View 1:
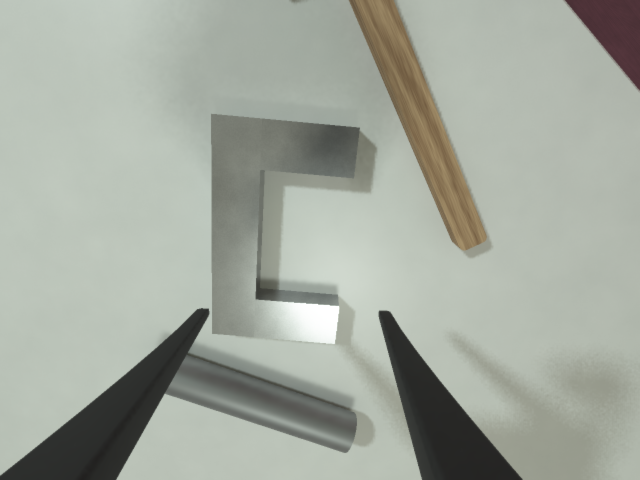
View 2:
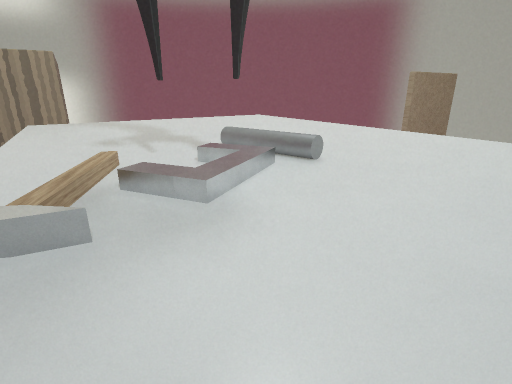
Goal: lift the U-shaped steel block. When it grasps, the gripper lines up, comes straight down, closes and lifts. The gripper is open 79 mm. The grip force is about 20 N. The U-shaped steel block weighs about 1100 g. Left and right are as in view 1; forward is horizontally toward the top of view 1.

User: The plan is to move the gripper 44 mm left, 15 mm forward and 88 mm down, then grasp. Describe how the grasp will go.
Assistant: It's held firmly, and lifts cleanly.

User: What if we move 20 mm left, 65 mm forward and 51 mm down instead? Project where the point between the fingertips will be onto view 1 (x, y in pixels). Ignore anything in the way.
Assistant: (262, 160)

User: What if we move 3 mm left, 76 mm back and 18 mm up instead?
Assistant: (287, 472)

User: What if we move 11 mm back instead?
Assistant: (294, 333)

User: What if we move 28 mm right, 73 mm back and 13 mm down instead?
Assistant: (348, 417)
